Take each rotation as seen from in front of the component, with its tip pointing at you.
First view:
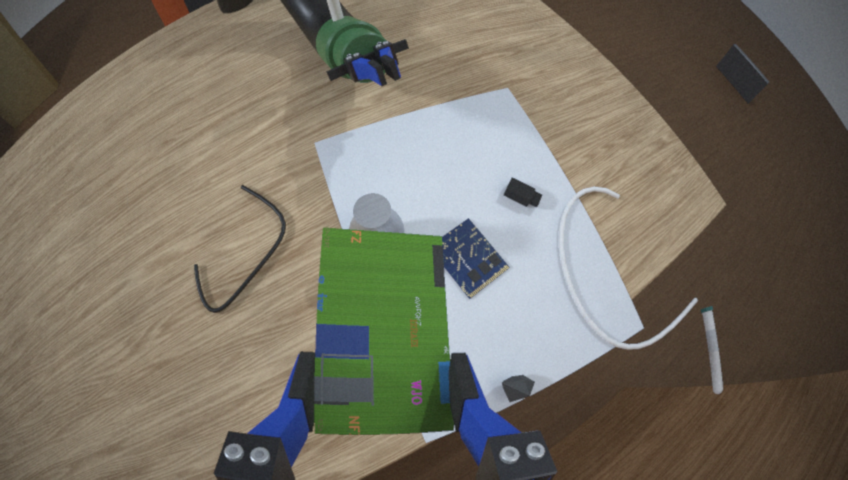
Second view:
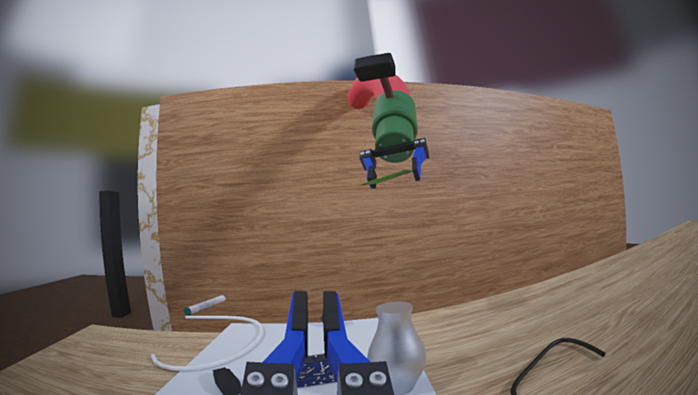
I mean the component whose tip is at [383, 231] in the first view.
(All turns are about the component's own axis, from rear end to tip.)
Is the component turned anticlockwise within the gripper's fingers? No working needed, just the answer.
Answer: yes
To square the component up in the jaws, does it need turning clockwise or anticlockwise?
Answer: clockwise
